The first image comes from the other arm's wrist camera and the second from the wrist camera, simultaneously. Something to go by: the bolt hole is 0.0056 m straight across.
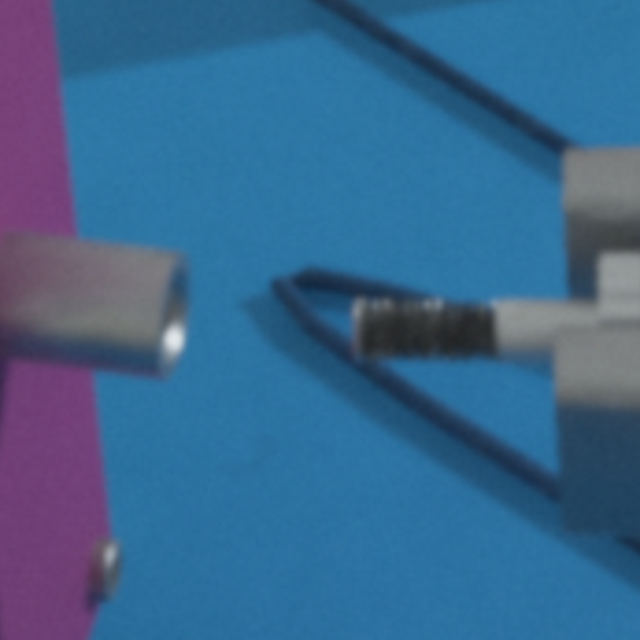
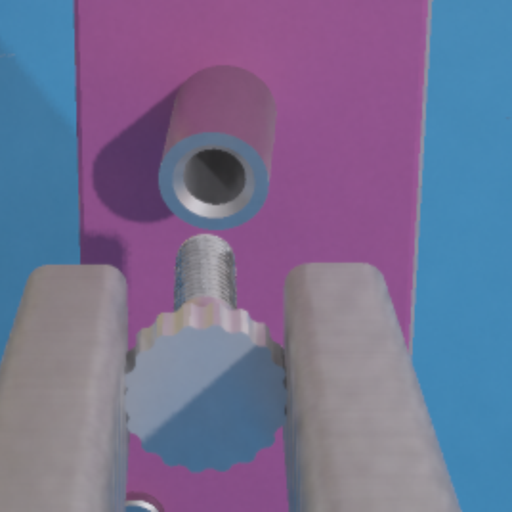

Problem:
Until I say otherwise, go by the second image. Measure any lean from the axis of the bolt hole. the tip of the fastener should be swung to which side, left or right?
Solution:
right
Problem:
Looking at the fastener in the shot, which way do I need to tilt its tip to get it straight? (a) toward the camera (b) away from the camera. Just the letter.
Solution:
a
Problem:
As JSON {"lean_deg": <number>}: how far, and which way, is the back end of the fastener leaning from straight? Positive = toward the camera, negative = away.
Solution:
{"lean_deg": 4.9}
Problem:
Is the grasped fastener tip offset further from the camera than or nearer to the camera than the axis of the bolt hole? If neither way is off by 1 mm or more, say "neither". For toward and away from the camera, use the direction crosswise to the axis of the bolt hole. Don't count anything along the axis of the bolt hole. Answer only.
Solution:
neither
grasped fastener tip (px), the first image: (356, 330)
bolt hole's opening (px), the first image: (175, 315)
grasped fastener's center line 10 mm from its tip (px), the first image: (490, 331)
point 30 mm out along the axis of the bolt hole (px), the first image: (571, 365)
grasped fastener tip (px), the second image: (205, 259)
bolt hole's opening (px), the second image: (213, 181)
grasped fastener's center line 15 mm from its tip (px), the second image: (205, 353)
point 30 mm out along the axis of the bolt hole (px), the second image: (180, 379)
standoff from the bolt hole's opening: 13.9 mm
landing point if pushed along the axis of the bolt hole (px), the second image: (218, 177)
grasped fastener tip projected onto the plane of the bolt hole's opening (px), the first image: (176, 307)
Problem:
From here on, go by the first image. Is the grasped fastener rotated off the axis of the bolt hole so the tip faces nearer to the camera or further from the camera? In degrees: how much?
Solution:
0.4° nearer
